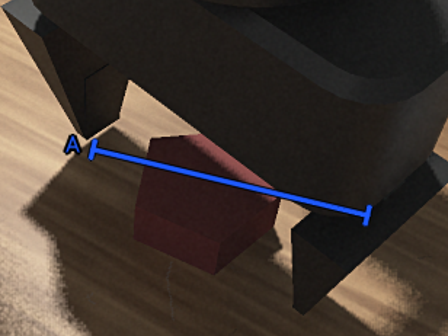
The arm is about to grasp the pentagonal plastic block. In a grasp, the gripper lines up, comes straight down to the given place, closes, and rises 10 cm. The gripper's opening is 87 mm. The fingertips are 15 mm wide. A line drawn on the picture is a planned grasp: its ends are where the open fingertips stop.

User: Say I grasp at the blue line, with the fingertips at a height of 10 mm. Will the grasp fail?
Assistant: No
